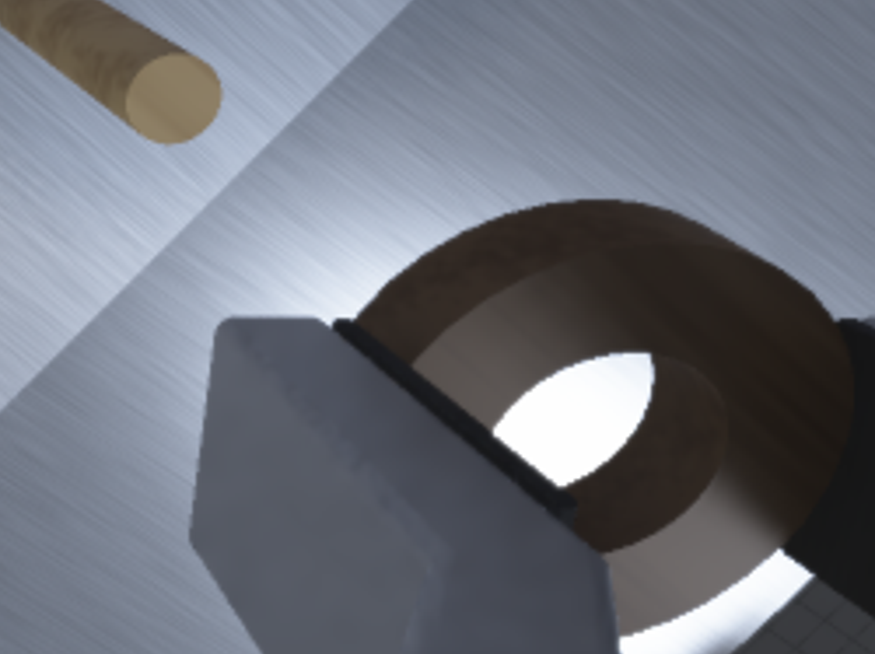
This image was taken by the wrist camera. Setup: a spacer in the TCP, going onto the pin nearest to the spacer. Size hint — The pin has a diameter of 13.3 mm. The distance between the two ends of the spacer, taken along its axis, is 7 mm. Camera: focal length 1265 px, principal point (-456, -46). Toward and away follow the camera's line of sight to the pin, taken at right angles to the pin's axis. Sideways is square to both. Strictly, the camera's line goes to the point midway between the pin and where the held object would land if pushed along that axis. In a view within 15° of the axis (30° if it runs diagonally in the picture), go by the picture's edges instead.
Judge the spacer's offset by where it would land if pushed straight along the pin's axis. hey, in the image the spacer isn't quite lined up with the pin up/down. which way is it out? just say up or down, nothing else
down
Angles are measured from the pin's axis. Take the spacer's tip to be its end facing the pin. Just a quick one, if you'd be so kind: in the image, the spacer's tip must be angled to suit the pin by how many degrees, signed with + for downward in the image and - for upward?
+4°
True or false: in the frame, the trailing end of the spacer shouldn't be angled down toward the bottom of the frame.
True
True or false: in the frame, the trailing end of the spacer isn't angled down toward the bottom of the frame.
False
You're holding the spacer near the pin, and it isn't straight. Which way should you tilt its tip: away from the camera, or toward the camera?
away
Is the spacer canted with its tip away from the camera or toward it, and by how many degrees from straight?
Tip toward the camera, 4°
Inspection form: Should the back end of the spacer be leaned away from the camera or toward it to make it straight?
The back end should be leaned 4° toward the camera.
